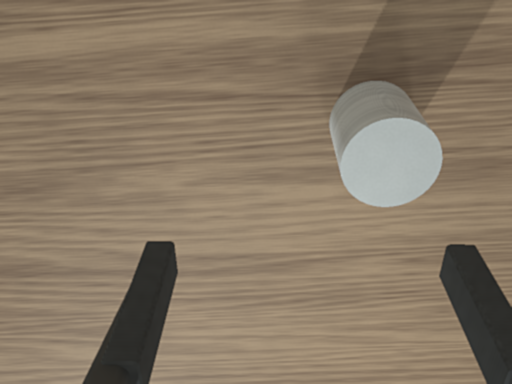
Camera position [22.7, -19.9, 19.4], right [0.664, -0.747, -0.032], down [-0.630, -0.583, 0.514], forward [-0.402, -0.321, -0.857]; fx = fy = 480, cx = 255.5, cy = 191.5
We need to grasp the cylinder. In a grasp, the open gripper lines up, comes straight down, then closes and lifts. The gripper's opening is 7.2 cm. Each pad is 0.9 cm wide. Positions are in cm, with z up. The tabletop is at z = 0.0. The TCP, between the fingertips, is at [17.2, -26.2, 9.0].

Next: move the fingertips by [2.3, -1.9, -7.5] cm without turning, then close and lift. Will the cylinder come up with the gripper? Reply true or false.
true

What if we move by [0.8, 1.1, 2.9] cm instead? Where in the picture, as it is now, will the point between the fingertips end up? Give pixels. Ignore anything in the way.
[308, 296]

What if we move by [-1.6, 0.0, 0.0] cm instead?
[267, 291]

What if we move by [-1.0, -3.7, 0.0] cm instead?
[371, 342]

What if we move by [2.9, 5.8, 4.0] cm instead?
[175, 95]

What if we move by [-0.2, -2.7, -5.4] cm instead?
[345, 211]

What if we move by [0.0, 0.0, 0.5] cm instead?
[309, 270]

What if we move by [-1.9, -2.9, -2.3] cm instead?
[324, 292]

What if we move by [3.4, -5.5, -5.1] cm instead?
[469, 199]
